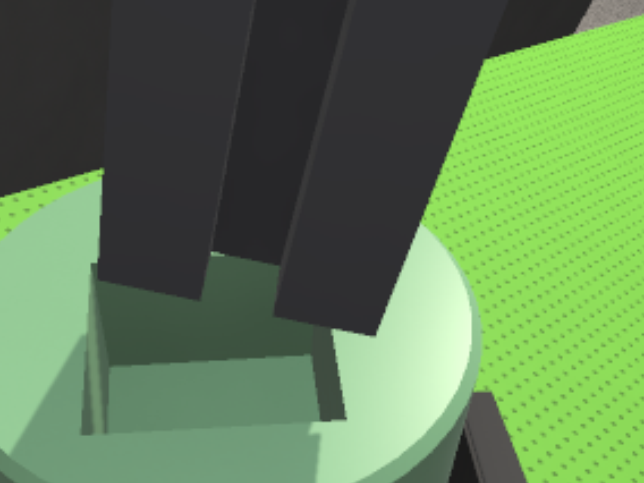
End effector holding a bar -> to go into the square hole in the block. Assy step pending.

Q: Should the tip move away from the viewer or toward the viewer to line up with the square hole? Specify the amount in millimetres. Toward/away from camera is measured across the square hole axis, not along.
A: 2 mm toward
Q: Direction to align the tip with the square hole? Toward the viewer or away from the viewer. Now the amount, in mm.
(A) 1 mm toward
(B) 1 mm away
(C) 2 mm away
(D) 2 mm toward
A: D
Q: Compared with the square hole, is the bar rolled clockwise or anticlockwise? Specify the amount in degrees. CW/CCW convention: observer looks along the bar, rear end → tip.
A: 10 degrees clockwise
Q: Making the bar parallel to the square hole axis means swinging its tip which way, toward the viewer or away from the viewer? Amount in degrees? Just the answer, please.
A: 0 degrees
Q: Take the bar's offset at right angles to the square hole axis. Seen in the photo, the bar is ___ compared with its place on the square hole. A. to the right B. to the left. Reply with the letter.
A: A
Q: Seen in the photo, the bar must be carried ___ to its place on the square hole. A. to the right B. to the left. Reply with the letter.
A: B
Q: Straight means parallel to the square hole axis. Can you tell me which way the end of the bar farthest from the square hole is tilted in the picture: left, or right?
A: Right
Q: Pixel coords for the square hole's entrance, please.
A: (208, 335)
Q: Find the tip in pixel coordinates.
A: (252, 223)
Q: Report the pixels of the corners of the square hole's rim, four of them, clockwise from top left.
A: (90, 263), (318, 248), (346, 420), (80, 435)
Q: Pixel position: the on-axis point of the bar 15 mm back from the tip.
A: (279, 99)
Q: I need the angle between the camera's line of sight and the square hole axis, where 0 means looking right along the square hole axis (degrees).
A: 47
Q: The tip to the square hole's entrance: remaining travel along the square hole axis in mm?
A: 15 mm
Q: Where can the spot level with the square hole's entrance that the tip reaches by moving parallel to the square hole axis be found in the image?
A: (252, 323)
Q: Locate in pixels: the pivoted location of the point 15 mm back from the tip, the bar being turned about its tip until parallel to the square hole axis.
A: (251, 97)
